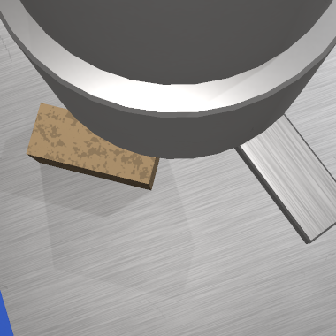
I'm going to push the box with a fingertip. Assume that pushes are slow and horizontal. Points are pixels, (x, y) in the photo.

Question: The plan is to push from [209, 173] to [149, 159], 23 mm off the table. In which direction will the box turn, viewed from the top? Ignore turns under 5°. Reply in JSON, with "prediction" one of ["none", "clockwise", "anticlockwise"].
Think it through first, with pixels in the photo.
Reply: In the photo, it goes mostly left.
The center of mass is at [98, 148].
The push's line passes through the center of mass.
Pushing left, through the center of mass, slides it with almost no turn.
Answer: {"prediction": "none"}
